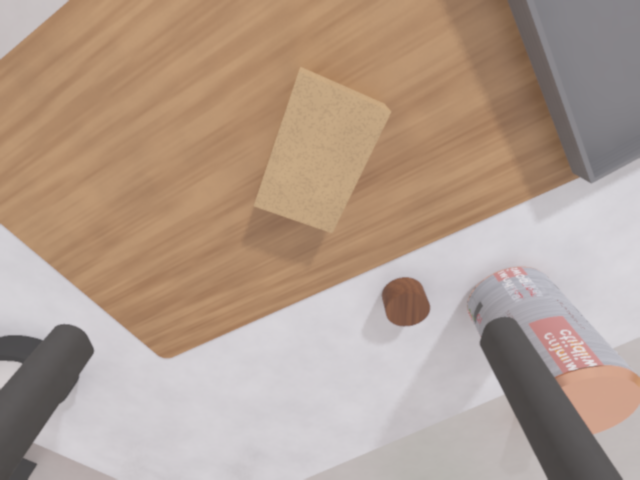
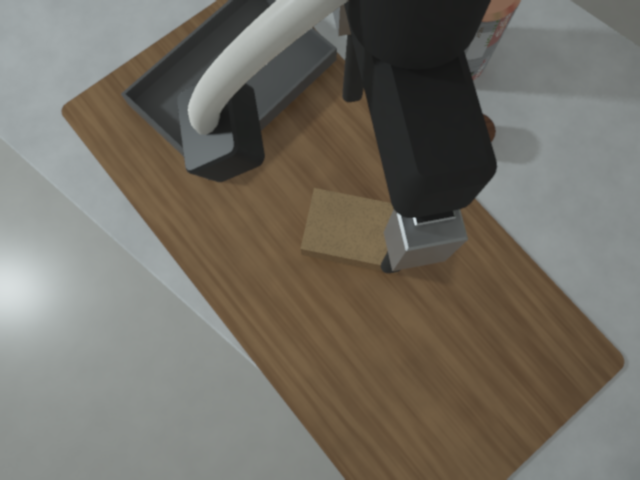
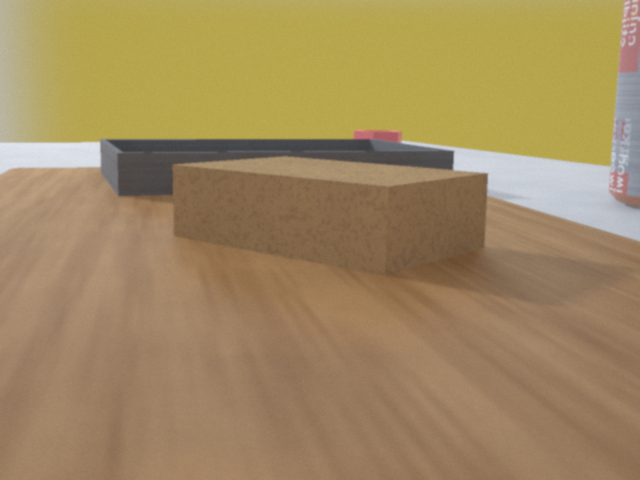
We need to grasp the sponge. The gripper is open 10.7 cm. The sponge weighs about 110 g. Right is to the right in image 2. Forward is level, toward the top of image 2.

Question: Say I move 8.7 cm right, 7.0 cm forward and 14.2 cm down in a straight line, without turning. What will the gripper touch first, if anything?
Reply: Nothing
